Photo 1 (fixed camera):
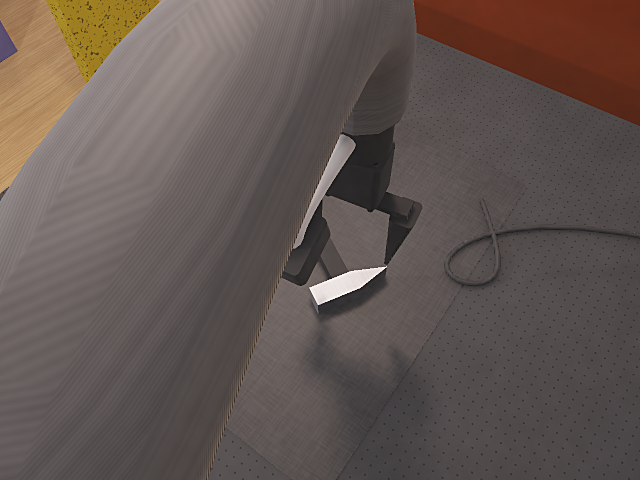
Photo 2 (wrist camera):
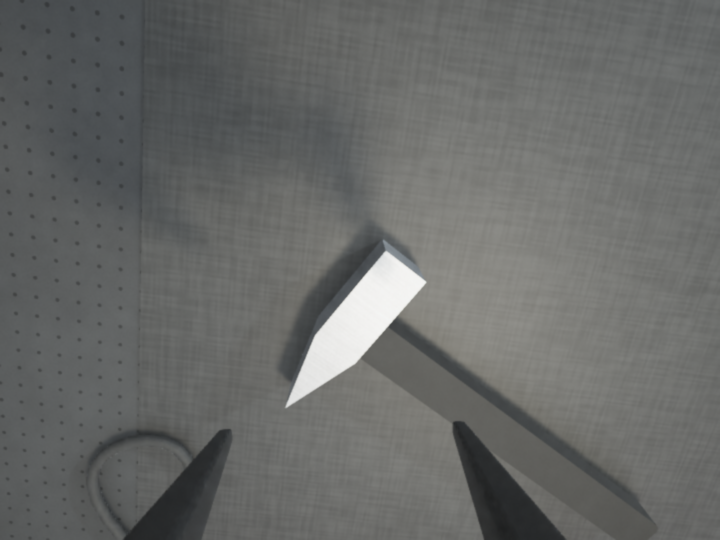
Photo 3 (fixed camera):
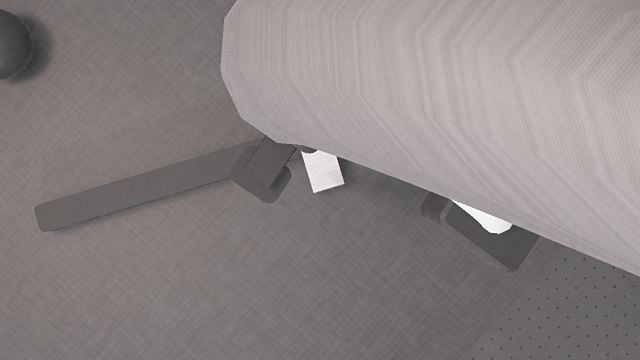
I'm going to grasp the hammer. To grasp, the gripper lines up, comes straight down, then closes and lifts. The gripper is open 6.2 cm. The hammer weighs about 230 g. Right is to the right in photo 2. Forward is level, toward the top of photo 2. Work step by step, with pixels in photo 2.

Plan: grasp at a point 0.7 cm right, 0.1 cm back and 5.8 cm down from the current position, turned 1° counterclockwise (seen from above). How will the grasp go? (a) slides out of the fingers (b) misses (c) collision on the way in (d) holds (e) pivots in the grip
Open fingertips: [284, 347] and [440, 339]
Their height above the table: 2.4 cm
Way in: clear.
Between the pads: nothing. They close 0.3 cm short of it.
Answer: b
